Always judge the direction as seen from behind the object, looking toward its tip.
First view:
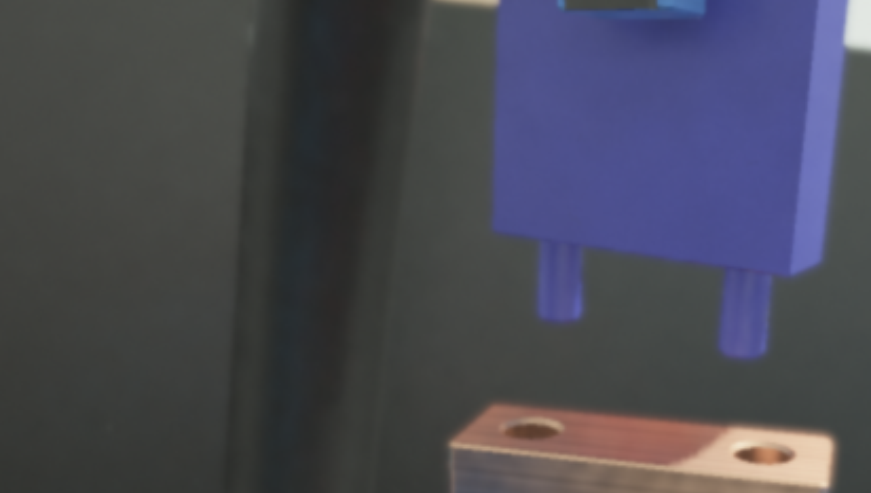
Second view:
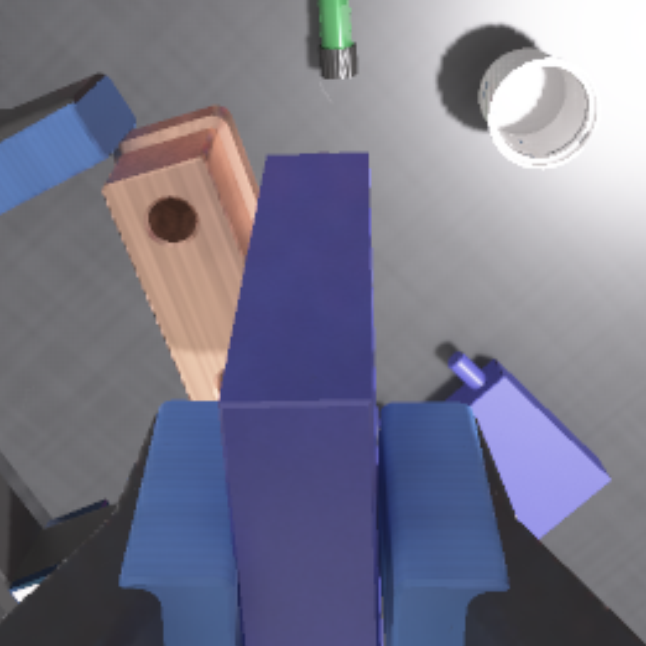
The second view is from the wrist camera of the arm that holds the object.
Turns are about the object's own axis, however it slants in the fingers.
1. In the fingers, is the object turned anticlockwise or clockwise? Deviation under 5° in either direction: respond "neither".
neither
